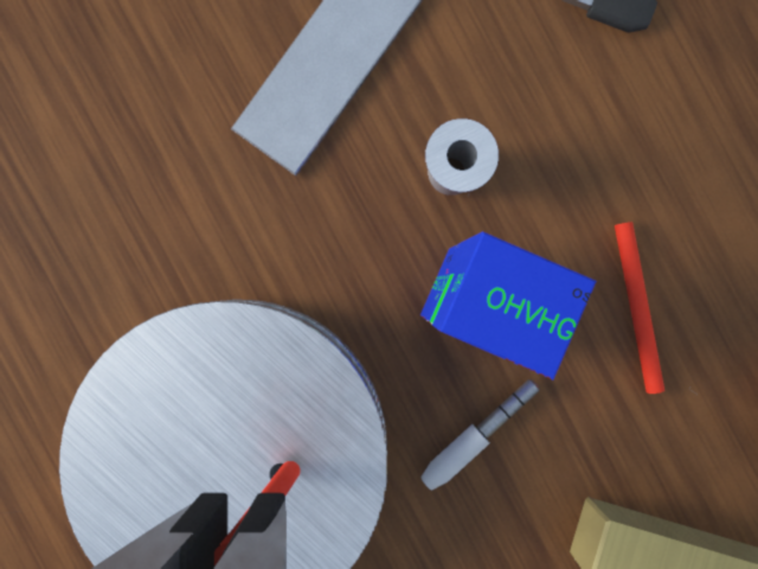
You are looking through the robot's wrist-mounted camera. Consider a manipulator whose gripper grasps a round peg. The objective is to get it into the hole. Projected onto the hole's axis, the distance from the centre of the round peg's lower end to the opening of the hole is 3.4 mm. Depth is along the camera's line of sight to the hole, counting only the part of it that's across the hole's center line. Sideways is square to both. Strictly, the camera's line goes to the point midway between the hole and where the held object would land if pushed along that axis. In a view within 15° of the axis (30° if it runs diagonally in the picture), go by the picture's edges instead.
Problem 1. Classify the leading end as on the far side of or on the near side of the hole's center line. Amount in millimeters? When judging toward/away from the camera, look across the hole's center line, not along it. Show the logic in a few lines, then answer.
Leading end at x=290, y=470, hole at x=280, y=474
Gap along the axis ≈ 3.4 mm
Pushed straight in, it lands at x=292, y=467
Its miss has a component of 11.2 px to the near side
Scale that way ≈ 2.79 px/mm
Offset = 11.2 / 2.79 = 4.0 mm
So: near side, 4.0 mm

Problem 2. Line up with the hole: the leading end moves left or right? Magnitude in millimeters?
left, 2.7 mm
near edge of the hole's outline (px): x=285, y=464
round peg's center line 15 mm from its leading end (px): x=280, y=484
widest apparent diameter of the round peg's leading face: 20 px
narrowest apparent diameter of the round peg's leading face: 19 px
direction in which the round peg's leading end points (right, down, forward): [0.06, 0.02, 1.00]
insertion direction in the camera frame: [0.00, 0.00, 1.00]
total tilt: 4°
